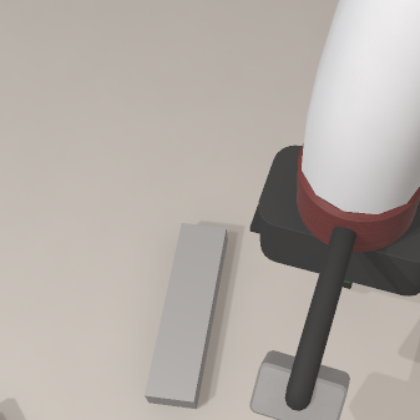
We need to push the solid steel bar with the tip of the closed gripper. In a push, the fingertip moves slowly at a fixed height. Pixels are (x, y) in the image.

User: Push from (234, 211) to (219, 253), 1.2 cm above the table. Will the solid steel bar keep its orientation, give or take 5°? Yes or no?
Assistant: Yes
